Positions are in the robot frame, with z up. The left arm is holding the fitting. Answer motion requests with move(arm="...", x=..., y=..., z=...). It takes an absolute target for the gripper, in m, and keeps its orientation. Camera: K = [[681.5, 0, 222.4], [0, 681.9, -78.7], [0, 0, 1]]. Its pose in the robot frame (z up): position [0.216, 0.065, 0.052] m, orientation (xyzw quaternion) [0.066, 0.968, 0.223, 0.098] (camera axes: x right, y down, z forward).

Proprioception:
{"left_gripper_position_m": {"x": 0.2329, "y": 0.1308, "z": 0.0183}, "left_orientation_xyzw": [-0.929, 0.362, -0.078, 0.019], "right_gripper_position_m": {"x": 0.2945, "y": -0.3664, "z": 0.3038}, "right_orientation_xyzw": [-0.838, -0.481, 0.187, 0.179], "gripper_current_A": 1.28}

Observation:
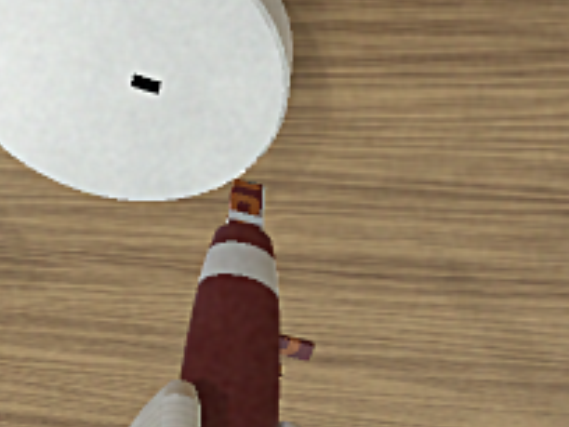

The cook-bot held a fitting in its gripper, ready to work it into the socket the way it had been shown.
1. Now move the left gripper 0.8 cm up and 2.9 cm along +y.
move(arm="left", x=0.2329, y=0.1598, z=0.0263)

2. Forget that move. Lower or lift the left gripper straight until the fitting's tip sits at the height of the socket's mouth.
move(arm="left", x=0.2329, y=0.1308, z=-0.0056)

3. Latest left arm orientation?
[-0.929, 0.362, -0.078, 0.019]
